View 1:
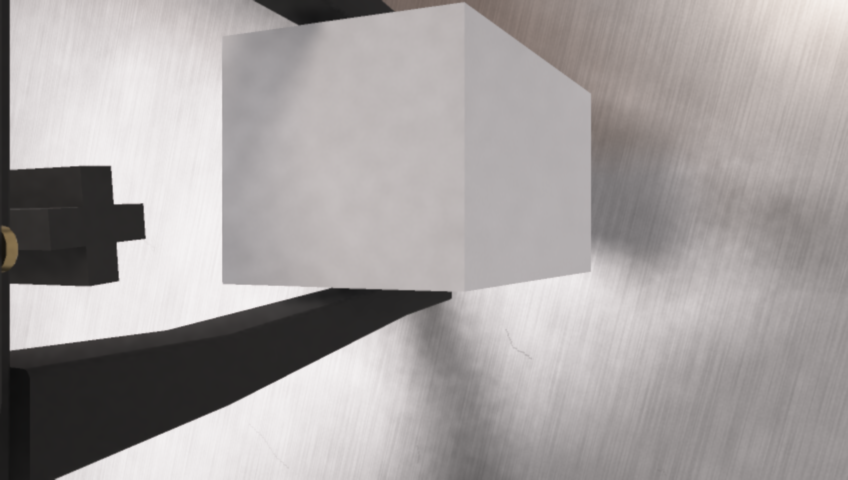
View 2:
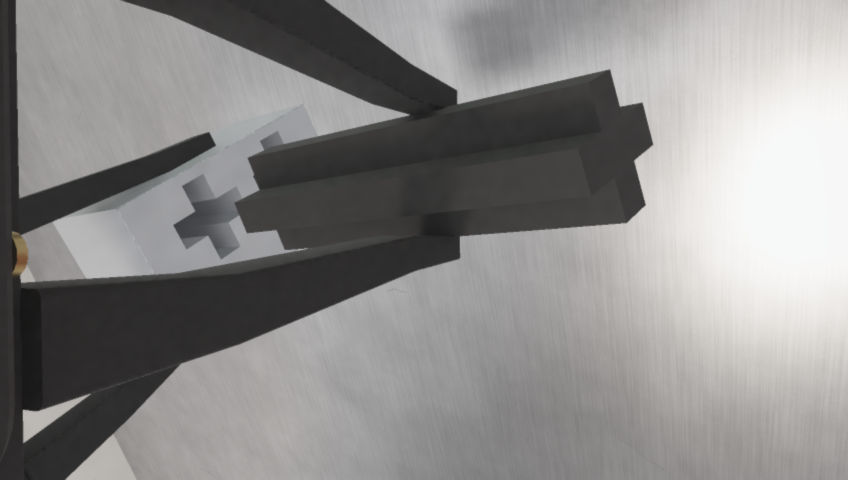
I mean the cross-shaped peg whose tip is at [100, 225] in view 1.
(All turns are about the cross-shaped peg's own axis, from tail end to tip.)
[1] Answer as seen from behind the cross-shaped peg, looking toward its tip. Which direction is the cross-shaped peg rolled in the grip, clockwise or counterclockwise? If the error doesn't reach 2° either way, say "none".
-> Counterclockwise
